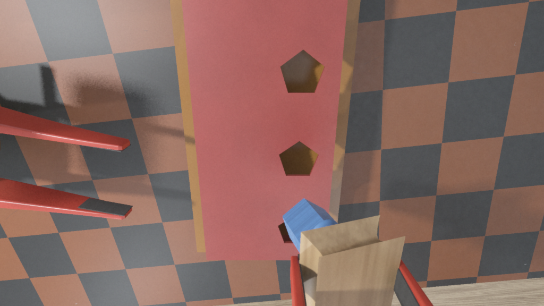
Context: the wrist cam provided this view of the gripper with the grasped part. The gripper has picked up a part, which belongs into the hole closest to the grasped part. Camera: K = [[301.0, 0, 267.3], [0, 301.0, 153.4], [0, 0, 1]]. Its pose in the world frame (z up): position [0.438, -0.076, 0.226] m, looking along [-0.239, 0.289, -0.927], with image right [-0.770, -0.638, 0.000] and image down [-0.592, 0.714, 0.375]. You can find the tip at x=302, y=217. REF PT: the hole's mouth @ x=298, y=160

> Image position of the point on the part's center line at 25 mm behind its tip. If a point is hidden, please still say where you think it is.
x=321, y=242
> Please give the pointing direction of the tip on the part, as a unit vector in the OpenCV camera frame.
[-0.32, -0.35, 0.88]
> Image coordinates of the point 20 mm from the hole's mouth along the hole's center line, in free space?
x=301, y=172
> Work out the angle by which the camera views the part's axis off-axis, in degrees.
42°
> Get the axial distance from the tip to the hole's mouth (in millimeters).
43 mm
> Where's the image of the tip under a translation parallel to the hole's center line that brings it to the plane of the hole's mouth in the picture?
x=296, y=184
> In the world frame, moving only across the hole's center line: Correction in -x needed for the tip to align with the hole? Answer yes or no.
No
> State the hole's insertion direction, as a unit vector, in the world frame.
[0.00, 0.00, -1.00]
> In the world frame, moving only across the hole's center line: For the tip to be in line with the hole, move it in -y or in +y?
-y
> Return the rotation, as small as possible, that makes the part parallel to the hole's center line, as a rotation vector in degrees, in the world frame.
[-12, 14, 0]
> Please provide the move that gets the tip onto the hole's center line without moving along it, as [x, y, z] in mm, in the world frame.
[11.7, -15.7, 0.0]
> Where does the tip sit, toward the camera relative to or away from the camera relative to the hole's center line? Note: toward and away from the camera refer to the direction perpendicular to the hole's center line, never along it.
Away
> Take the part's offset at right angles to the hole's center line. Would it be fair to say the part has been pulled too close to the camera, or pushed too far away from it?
pushed
